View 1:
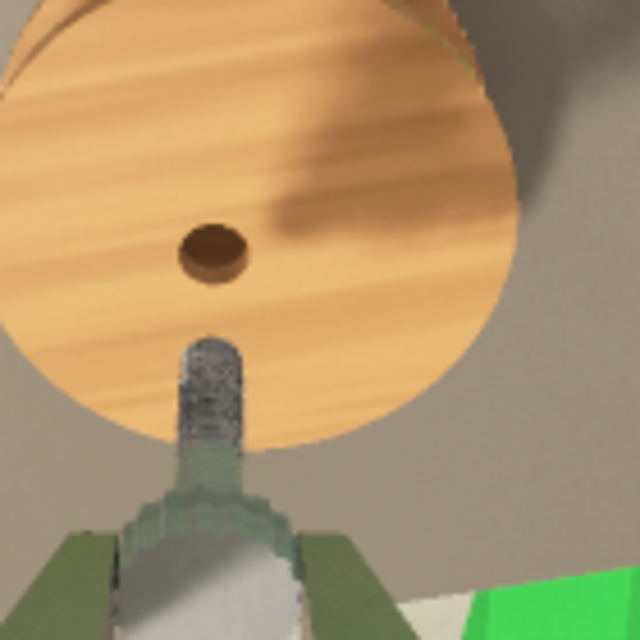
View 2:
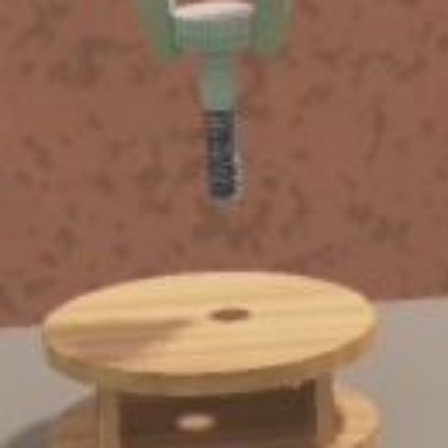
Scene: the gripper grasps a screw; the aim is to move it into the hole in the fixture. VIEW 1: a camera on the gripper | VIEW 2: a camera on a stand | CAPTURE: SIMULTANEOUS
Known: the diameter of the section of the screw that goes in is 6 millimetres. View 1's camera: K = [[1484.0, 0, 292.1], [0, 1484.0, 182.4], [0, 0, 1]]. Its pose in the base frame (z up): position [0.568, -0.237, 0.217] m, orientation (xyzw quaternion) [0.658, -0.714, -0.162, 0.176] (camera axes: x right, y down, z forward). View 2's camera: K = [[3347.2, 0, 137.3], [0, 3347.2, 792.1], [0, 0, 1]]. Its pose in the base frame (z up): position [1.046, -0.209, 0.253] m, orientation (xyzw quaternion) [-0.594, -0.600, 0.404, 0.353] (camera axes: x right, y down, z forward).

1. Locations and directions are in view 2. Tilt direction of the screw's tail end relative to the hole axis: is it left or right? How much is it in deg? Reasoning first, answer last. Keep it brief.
Leading end at x=223, y=196
30 mm back along its center line: x=214, y=19
If it were straight, that would be at x=214, y=19
The difference has a component of 0.0 px left
At about 6.04 px/mm, that's 0.0 / 6.04 = 0.0 mm
Its tail end leans asin(0.0 / 30) = 0° that way
So: 0°

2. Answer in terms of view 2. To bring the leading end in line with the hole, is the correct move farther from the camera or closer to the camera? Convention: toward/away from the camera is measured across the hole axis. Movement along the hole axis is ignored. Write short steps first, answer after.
View 2: leading end at x=223, y=196, hole at x=229, y=315
View 1: leading end at x=211, y=361, hole at x=213, y=255
Let g be the gap along the axis, d the offset away from view 2's camera, and s the offset to the right in view 2
s ≈ -0.1 mm
In view 2 it looks 19.9 mm out along the axis: 0.96 g + 0.3 d = 19.9
In view 1 it looks 9.9 mm out along the axis: 0.51 g + 0.85 d + 0.13 s = 9.9
Solving: g = 21.0 mm, d = -1.0 mm
So: farther
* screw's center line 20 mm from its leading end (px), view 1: x=209, y=502
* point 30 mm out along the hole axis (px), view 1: x=210, y=428
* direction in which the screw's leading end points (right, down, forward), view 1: [-0.04, -0.46, 0.88]
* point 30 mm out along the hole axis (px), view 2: x=221, y=143
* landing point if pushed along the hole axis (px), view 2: x=228, y=316
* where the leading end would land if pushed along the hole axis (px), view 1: x=213, y=247

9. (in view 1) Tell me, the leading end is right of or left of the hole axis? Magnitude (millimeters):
0.0 mm

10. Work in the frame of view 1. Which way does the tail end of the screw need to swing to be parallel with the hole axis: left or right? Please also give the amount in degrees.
0°
